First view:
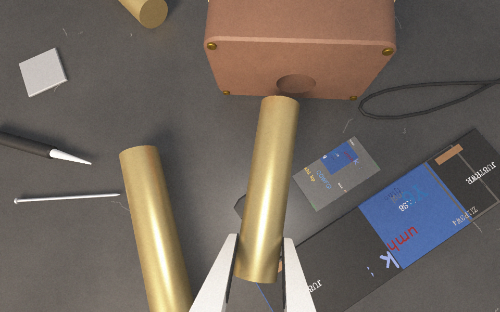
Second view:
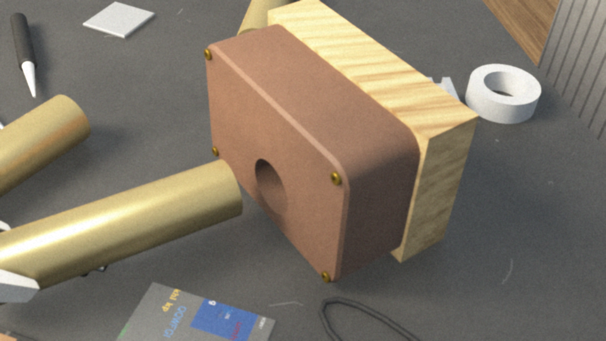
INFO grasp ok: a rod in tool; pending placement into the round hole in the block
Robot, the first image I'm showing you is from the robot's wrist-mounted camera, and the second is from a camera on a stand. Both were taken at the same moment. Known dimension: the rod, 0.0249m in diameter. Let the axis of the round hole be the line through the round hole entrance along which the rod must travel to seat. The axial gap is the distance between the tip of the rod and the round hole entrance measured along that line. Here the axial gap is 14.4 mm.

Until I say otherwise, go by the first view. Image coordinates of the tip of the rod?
x=280, y=104
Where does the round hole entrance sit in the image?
x=295, y=84
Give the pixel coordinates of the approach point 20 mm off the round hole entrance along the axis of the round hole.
x=294, y=112
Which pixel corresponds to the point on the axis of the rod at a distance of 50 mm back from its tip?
x=269, y=180
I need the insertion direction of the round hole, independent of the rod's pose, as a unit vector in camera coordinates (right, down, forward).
[0.07, -0.97, 0.22]
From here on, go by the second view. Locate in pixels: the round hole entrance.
x=270, y=186
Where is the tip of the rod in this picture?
x=229, y=187
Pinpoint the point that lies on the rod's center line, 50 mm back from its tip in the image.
x=112, y=229
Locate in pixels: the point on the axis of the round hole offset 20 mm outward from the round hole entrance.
x=229, y=205
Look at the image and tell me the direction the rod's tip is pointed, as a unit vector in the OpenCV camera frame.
[0.87, -0.32, 0.38]
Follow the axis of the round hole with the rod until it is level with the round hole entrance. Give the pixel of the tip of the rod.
x=259, y=174
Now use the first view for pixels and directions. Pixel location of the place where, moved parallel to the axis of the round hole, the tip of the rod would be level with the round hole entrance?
x=281, y=83
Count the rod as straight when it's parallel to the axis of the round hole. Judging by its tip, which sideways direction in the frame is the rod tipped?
Right
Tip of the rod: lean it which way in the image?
Left
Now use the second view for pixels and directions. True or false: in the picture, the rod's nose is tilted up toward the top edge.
False
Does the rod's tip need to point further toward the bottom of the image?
No
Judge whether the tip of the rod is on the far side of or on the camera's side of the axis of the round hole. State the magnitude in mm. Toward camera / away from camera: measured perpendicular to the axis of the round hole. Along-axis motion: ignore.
far side, 6 mm
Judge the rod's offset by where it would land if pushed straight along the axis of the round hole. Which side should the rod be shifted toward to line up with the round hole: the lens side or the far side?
the lens side
